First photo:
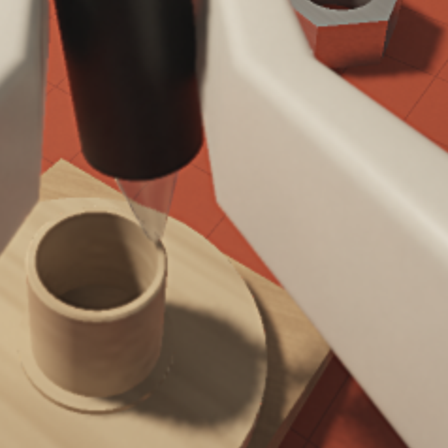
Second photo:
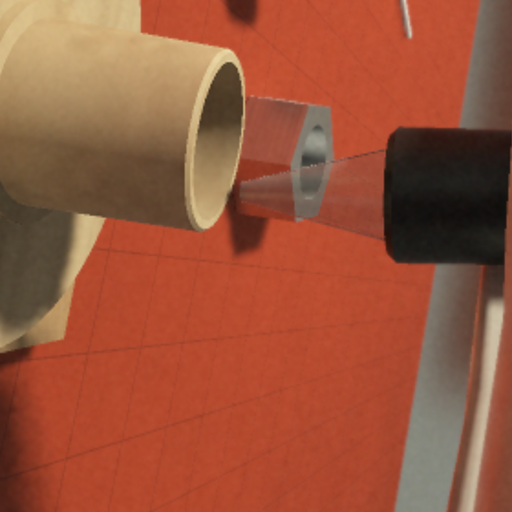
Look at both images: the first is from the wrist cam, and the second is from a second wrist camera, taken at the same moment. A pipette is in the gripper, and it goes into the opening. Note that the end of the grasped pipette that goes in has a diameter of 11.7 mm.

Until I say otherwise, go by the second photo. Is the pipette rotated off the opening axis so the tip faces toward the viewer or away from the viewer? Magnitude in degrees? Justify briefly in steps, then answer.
If it were straight, the pipette would be seen about 77° from end-on
It's seen about 75° from end-on
Its back end leans 77 - 75 = 2° toward the viewer, so its tip points away from the viewer
So: Away, 2°
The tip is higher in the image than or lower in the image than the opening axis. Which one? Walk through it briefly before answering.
Tip at (242, 191), opening at (220, 141)
Gap along the axis ≈ 1.5 mm
Pushed straight in, it lands at (229, 189)
Its miss has a component of 45.9 px toward the bottom of the picture
Scale that way ≈ 8.63 px/mm
Offset = 45.9 / 8.63 = 5.3 mm
So: Lower
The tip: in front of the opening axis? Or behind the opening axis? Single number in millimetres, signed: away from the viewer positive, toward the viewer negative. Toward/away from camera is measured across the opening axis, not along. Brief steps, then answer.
The second photo: tip at (242, 191), opening at (220, 141)
The first photo: tip at (155, 235), opening at (96, 258)
Let g be the gap along the axis, d the offset away from the second photo's camera, and s the offset downward in the second photo
s ≈ 5.3 mm
In the second photo it looks 3.3 mm out along the axis: 0.97 g + 0.25 d - 0.01 s = 3.3
In the first photo it looks 8.5 mm across the axis (right is positive): 0.57 d + 0.82 s = 8.5
Solving: g = 1.6 mm, d = 7.3 mm
So: 7.3
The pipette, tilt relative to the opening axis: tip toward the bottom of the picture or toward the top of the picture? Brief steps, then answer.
Tip at (242, 191)
30 mm back along its center line: (491, 197)
If it were straight, that would be at (488, 231)
The difference has a component of 34.1 px toward the top of the picture
At about 8.03 px/mm, that's 34.1 / 8.03 = 4.2 mm
Its back end leans asin(4.2 / 30) = 8° that way, so its tip points toward the bottom of the picture
So: Down
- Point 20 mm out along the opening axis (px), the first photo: (97, 157)
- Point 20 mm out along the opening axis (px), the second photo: (399, 171)
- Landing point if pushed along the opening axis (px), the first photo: (154, 242)
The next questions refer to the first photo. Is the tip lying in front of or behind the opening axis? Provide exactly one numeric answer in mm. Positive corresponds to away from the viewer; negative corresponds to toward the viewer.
3.4
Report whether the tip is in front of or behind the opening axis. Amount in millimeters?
Behind, 3.4 mm
